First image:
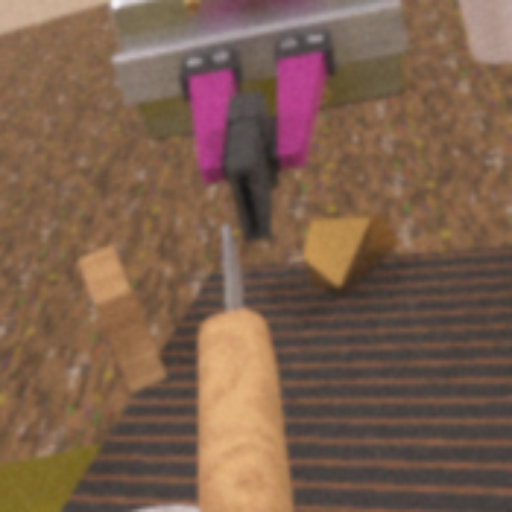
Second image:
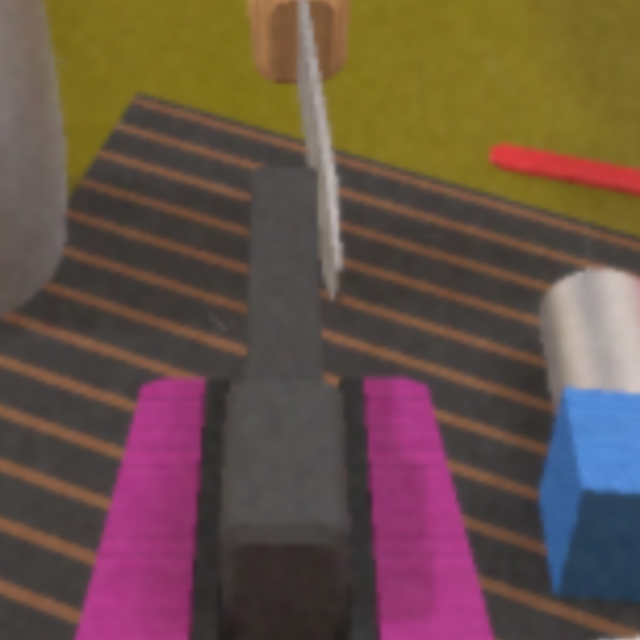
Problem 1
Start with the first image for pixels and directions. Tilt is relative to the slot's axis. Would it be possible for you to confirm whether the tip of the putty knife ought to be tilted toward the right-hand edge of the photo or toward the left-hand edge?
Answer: It ought to be tilted toward the right-hand edge.
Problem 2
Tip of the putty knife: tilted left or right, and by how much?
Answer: Left by 4°
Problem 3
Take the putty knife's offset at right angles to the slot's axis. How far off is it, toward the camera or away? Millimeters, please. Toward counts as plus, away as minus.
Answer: -7.7 mm
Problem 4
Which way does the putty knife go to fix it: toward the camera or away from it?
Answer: Toward the camera, 7.7 mm.
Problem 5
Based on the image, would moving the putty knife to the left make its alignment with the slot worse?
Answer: Yes
